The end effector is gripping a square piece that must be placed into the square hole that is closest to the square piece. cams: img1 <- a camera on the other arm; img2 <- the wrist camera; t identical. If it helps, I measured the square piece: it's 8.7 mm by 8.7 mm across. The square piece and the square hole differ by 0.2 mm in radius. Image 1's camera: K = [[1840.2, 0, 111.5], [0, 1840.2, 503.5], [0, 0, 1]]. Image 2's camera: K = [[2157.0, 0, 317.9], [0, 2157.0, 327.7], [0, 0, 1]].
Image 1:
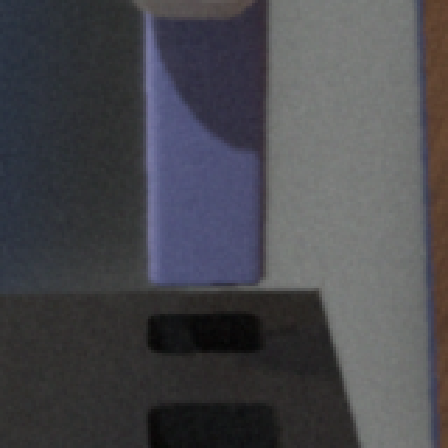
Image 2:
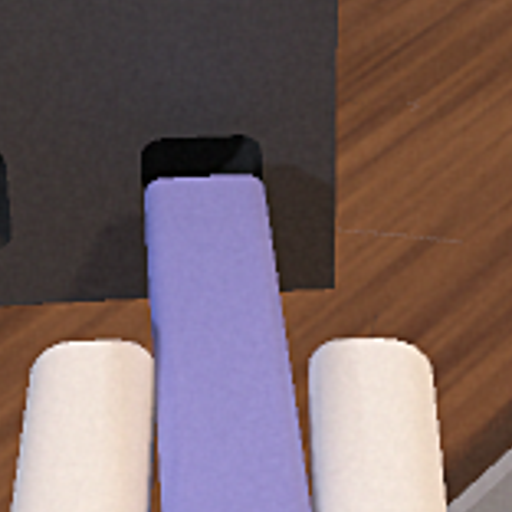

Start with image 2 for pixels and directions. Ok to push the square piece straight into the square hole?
Yes. It's lined up and straight, so guide it straight in.

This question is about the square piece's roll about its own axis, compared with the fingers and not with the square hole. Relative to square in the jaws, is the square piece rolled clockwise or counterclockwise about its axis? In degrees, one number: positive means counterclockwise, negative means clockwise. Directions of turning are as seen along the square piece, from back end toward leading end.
0

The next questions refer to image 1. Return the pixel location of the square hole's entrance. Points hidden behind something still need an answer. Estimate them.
(205, 332)

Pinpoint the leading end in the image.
(206, 269)

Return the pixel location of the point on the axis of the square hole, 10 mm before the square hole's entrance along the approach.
(206, 207)

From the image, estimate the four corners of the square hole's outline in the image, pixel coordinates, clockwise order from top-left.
(147, 313), (261, 312), (267, 352), (147, 354)

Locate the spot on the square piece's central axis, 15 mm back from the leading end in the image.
(205, 73)

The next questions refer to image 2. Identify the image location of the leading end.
(205, 225)

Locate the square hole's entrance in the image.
(202, 189)

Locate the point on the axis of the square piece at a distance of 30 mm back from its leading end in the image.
(230, 475)

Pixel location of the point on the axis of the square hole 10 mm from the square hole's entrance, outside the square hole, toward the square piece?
(210, 260)

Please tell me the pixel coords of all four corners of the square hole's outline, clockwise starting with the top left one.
(139, 139), (261, 134), (263, 237), (144, 243)

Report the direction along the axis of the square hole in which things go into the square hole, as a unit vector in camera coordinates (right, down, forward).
[-0.10, -0.56, 0.82]

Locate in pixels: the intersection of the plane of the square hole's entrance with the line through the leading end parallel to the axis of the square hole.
(201, 190)

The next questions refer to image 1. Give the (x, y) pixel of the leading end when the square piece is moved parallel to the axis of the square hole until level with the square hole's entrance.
(206, 332)
